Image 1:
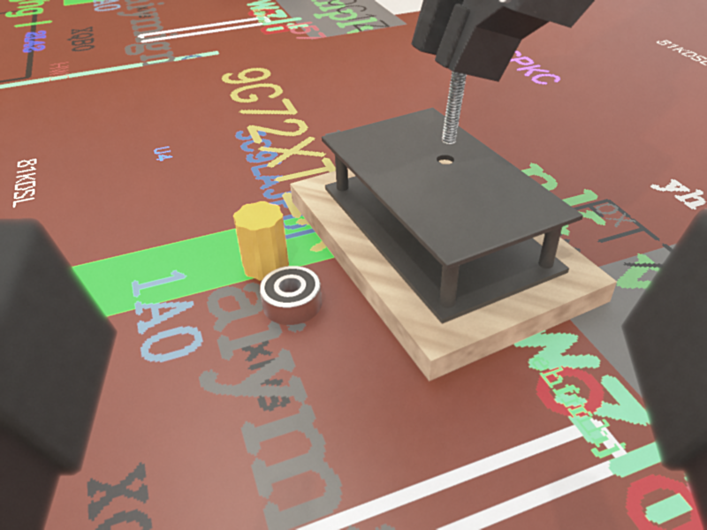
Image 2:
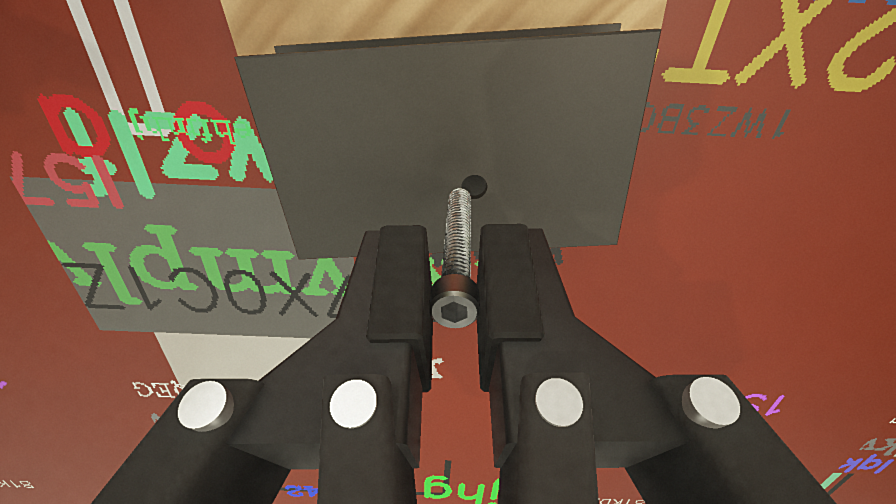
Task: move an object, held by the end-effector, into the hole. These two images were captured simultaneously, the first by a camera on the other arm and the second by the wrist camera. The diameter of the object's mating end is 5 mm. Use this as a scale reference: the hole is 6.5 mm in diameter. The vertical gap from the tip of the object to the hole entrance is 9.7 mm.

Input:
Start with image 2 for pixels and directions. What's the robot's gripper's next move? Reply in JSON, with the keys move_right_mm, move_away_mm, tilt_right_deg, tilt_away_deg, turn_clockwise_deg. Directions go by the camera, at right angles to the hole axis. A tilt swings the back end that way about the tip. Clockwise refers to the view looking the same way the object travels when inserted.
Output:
{"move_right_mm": 3.6, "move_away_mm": 2.1, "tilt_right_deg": 3, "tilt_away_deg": -3, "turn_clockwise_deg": 0}
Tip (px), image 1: x=448, y=141
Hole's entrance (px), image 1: x=445, y=159
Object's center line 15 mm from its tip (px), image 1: x=454, y=101
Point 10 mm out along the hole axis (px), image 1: x=447, y=134
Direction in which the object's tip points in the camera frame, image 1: [-0.04, 0.76, 0.65]
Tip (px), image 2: x=459, y=197
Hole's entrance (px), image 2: x=474, y=187
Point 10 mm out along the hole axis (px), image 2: x=476, y=205
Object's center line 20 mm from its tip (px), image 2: x=457, y=249
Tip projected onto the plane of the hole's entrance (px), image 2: x=459, y=180
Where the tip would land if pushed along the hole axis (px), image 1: x=446, y=165
